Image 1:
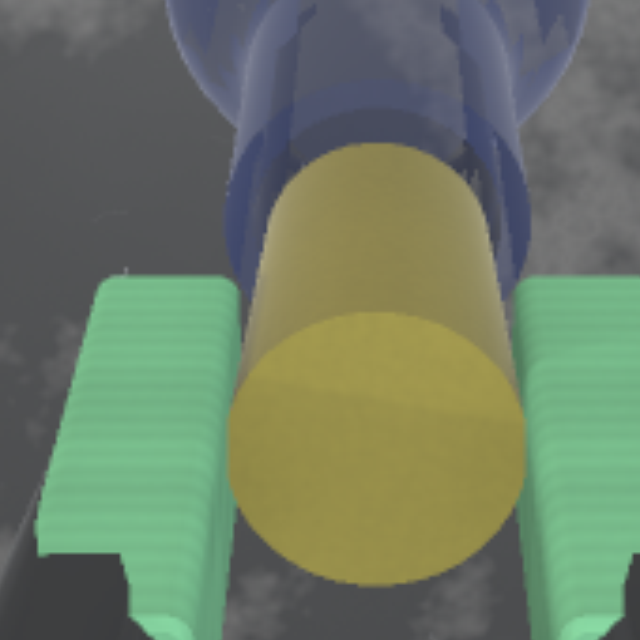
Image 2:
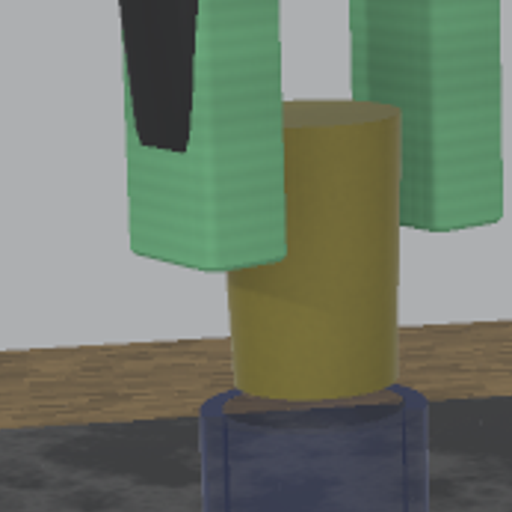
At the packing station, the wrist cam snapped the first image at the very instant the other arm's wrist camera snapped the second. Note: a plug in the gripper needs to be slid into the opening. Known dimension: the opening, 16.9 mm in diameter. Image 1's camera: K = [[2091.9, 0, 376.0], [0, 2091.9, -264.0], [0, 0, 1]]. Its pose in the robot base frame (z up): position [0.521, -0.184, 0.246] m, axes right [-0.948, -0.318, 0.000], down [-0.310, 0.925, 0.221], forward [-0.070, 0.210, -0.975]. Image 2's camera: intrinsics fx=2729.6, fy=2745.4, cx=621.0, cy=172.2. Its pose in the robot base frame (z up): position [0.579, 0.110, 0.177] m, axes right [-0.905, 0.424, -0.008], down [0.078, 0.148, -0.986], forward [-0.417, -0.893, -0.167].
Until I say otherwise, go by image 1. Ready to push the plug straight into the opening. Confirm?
Yes. It's lined up and straight, so push it straight in.

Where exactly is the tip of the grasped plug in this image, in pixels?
[377, 246]

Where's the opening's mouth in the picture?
[377, 223]

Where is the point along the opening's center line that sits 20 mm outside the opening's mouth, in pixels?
[377, 376]

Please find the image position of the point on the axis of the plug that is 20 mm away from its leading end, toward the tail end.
[376, 406]

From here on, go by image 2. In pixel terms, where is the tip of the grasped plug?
[316, 379]

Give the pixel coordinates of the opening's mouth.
[313, 405]

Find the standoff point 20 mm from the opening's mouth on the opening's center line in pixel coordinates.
[307, 190]

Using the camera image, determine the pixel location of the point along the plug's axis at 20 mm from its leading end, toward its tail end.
[309, 164]

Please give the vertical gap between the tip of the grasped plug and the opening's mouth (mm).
2.5 mm

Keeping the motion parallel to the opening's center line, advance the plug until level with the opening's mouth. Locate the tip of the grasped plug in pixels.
[316, 406]

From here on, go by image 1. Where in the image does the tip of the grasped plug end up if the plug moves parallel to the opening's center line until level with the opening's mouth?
[377, 229]
